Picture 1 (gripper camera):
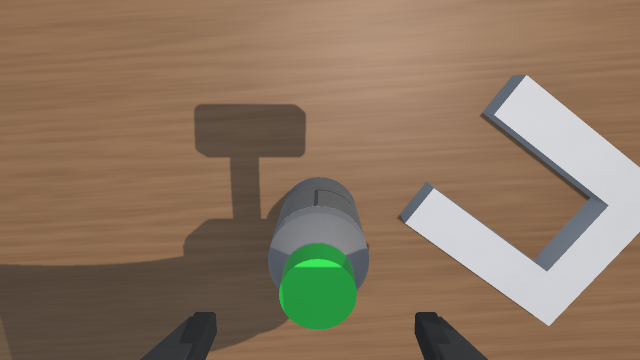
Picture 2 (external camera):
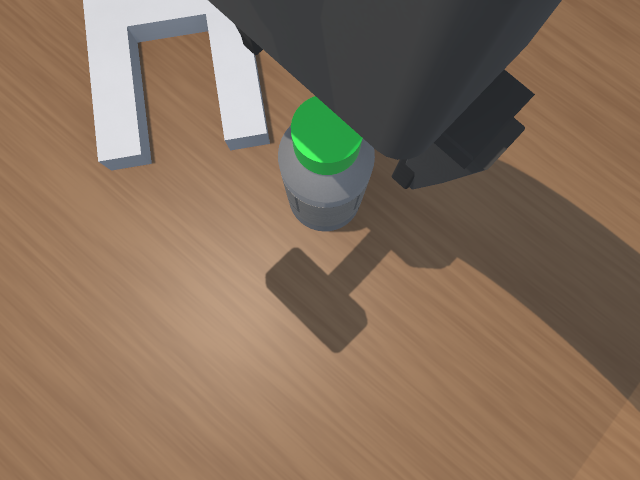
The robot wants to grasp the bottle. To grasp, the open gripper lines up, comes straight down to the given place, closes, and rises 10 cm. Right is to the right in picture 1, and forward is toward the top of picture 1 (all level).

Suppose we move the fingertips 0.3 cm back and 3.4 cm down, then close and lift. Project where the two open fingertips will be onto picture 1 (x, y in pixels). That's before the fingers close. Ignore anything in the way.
(238, 280) and (395, 280)

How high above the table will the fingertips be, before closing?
7.9 cm

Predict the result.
It's held firmly, and lifts cleanly.

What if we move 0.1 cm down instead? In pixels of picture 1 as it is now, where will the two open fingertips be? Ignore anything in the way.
(218, 321) and (414, 322)

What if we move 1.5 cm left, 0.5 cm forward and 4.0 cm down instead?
(203, 256) and (356, 256)

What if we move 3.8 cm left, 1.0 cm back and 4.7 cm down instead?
(158, 283) and (303, 283)

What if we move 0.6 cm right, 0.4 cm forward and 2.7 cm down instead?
(249, 274) and (415, 274)

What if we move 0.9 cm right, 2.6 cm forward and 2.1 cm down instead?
(253, 223) and (431, 222)

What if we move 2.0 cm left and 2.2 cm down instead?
(177, 288) and (346, 288)
